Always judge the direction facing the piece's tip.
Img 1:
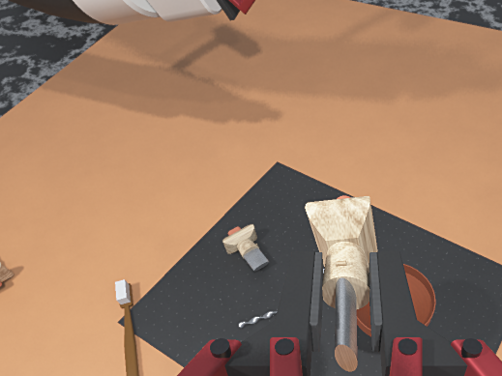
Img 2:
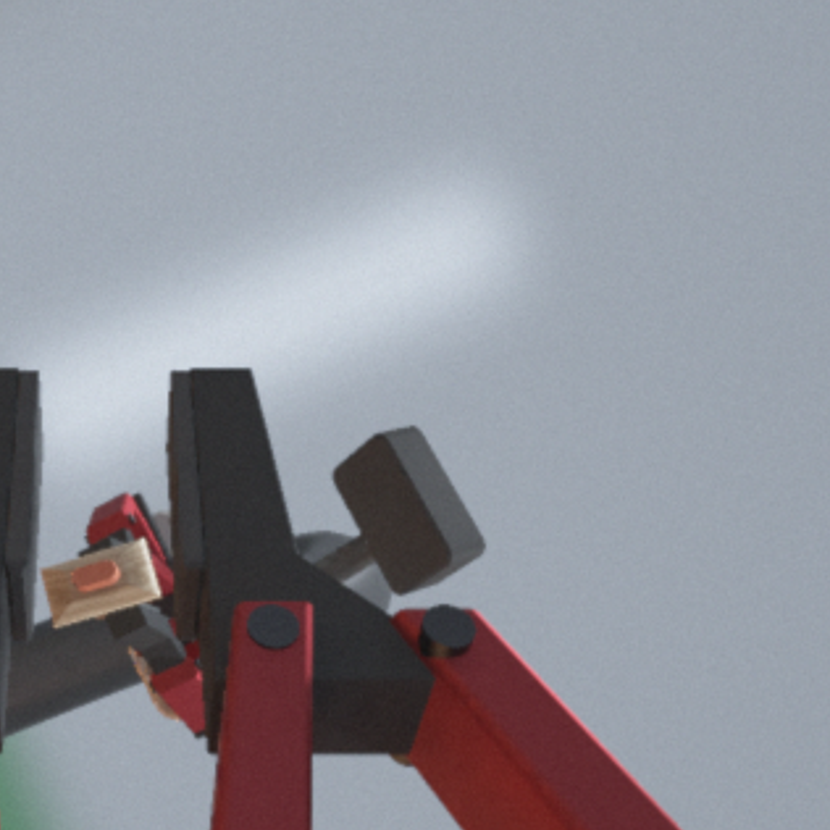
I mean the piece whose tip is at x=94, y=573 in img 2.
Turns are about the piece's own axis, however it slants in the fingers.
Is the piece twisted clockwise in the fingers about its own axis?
Yes

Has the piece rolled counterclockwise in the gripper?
No
